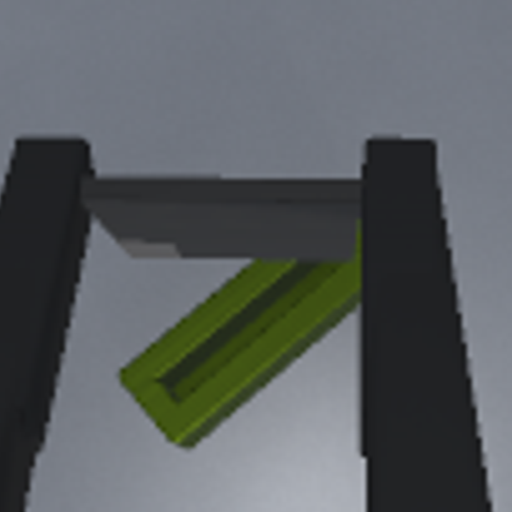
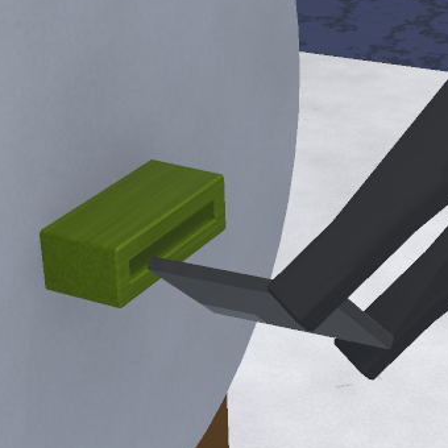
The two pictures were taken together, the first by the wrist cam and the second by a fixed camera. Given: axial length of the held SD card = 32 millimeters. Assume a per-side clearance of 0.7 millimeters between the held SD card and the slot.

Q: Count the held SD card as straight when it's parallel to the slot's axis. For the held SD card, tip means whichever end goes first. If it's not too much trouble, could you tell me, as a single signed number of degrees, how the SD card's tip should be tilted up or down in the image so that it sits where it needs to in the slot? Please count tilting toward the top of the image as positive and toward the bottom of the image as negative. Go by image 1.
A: -2°
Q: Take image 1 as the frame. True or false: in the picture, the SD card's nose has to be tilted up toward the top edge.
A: False
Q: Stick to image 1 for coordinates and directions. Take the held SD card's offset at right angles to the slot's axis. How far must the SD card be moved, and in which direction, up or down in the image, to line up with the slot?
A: 6.6 mm down
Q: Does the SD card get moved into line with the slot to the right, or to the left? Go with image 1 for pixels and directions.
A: right
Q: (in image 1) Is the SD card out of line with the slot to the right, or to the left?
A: left
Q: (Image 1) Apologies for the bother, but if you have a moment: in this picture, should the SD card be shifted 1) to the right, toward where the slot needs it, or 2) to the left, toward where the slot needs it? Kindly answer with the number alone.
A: 1
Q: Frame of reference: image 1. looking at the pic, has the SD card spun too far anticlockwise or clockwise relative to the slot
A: clockwise
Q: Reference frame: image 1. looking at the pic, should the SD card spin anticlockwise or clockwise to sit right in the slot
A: anticlockwise
